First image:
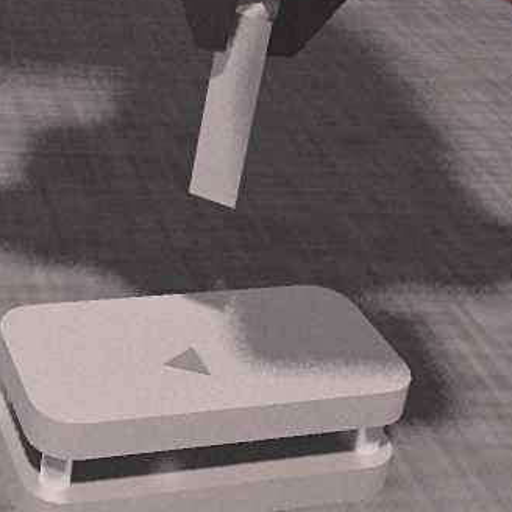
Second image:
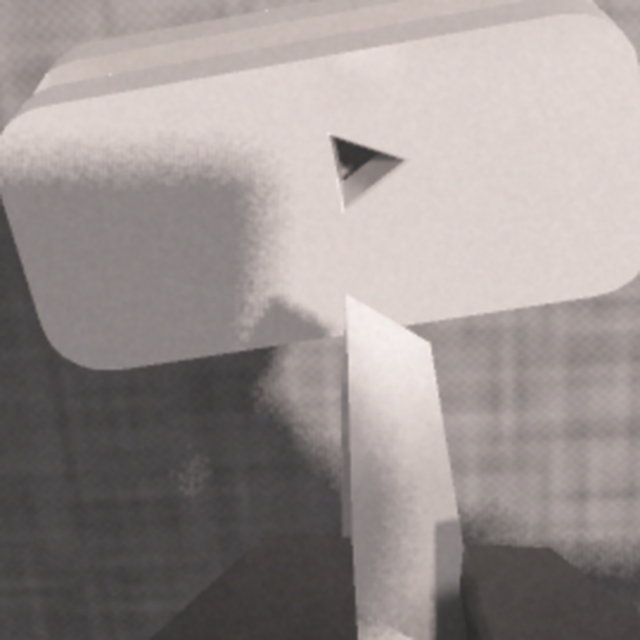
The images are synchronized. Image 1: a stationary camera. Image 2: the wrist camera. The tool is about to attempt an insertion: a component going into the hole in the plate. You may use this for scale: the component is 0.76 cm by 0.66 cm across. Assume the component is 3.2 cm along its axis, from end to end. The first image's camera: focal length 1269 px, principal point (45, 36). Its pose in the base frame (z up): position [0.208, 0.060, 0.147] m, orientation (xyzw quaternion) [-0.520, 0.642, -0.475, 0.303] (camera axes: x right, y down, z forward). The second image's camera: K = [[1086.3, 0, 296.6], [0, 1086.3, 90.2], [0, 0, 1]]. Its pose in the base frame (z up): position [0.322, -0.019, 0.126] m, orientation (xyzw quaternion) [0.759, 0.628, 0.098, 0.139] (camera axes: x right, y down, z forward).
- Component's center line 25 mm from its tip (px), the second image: (388, 576)
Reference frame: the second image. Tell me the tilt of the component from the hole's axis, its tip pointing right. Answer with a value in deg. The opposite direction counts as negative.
0
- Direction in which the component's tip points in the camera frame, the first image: [-0.11, 0.91, 0.40]
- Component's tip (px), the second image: (372, 340)
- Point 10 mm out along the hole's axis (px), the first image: (197, 310)
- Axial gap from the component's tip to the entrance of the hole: 31.2 mm
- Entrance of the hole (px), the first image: (188, 361)
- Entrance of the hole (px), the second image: (359, 168)
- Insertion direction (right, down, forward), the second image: [0.03, -0.33, 0.94]
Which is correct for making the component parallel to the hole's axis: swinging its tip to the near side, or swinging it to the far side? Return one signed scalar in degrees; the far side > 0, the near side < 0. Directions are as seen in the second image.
-2
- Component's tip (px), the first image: (216, 194)
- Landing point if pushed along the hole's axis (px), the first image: (187, 358)
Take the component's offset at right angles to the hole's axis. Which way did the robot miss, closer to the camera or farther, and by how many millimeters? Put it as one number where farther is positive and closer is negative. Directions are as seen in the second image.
+0.7 mm
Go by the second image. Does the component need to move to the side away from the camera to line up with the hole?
No
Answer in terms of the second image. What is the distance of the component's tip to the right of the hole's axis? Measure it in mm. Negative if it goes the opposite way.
0.0
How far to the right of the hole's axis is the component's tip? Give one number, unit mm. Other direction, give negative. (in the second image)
0.0
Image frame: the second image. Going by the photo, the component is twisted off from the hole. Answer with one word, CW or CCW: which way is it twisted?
CW
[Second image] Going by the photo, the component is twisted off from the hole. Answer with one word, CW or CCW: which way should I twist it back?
CCW
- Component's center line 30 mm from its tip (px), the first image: (250, 21)
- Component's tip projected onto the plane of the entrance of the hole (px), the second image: (360, 175)
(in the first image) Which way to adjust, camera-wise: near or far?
Near.
